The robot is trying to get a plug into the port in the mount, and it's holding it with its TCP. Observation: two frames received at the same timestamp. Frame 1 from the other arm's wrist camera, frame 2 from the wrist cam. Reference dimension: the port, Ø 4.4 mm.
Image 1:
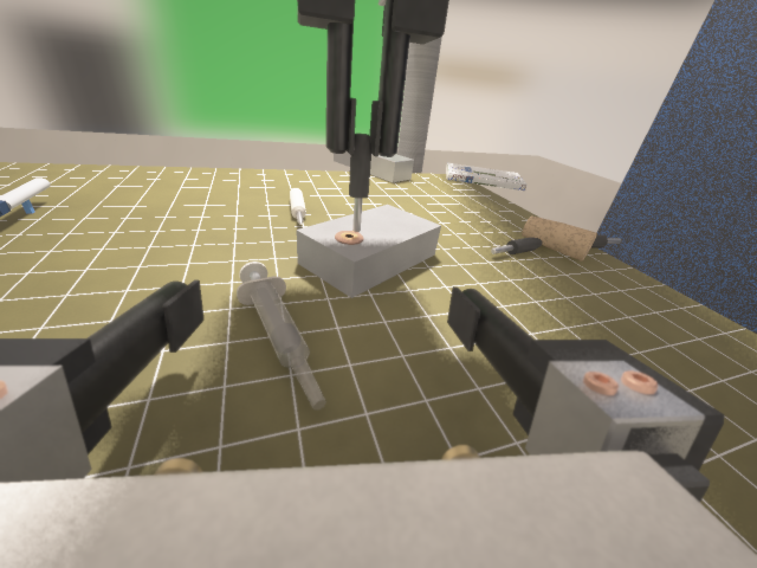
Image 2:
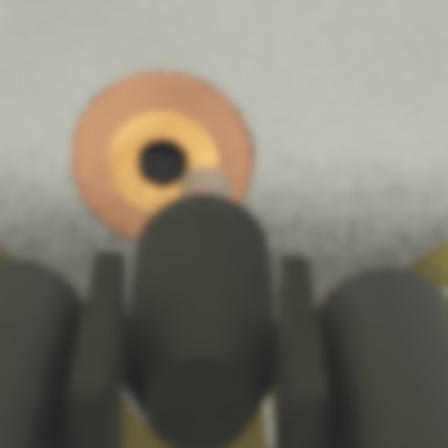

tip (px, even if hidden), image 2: [205, 187]
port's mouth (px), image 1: [349, 236]
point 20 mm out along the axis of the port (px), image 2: [154, 260]
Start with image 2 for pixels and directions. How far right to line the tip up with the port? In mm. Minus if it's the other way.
-3
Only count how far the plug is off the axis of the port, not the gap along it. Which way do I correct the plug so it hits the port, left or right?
left
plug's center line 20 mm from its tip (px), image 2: [203, 266]
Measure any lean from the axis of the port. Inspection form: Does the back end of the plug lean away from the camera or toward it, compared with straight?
The back end leans 5.2° toward the camera.
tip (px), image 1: [356, 231]
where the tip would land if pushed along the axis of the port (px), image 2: [205, 174]
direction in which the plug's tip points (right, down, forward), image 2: [-0.12, -0.31, 0.94]
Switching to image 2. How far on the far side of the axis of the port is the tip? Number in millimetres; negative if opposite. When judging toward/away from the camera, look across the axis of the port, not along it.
1
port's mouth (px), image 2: [163, 162]
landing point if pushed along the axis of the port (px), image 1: [356, 236]
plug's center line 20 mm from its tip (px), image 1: [358, 191]
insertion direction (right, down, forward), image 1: [-0.11, 0.84, 0.54]
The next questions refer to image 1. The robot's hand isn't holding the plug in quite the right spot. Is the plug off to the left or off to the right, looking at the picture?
It's off to the right.
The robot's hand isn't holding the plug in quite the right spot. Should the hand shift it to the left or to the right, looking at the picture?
It should shift it to the left.
